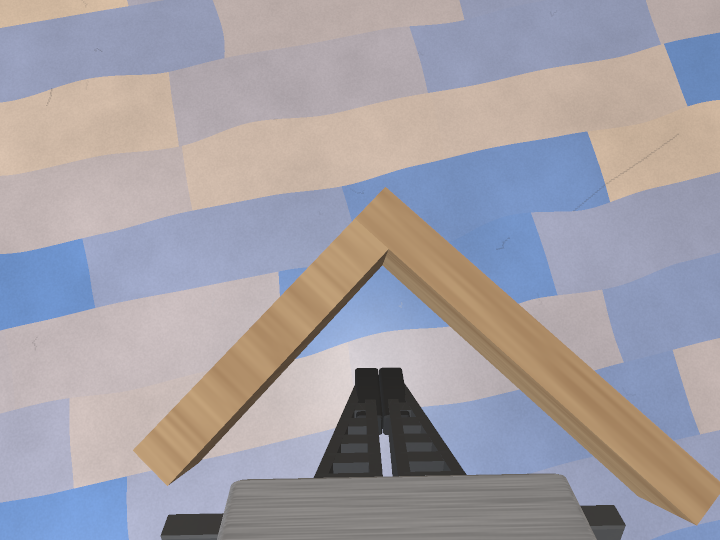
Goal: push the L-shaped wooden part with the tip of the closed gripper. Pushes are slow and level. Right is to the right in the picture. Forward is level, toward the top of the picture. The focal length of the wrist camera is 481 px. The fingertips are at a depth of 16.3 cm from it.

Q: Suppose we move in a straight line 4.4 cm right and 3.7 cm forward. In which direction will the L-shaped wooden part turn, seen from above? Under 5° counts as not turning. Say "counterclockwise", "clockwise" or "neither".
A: neither

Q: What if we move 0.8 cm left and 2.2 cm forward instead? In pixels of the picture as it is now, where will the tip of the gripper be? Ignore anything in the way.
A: (354, 312)

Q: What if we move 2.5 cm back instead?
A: (378, 452)
